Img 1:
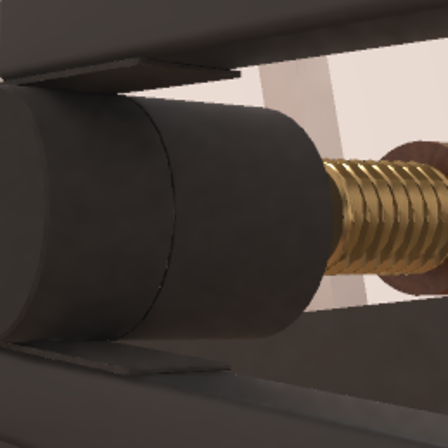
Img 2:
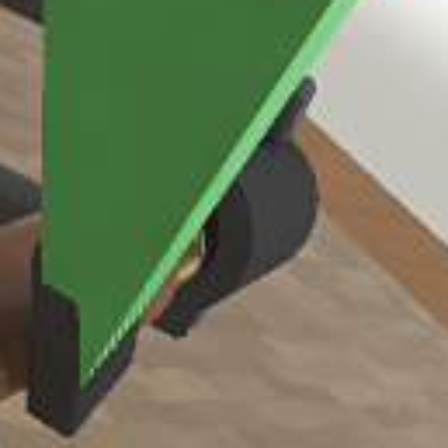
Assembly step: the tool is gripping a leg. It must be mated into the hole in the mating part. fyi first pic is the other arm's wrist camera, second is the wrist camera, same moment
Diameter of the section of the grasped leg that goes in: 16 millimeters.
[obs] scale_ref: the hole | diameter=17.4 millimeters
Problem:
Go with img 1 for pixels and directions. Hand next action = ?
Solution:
Shift the leg 1.1 mm toward the bottom of the picture and 2.1 mm to the near side. Then guide it straight in.
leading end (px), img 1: (302, 216)
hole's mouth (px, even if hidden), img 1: (247, 223)
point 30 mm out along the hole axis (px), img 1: (426, 229)
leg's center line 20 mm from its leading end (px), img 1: (415, 218)
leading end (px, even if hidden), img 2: (161, 242)
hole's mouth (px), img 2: (172, 231)
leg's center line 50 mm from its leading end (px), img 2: (25, 301)
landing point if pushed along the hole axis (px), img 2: (185, 231)
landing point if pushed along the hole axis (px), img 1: (237, 214)

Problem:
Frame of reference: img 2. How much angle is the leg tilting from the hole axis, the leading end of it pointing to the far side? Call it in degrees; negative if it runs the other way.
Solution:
1
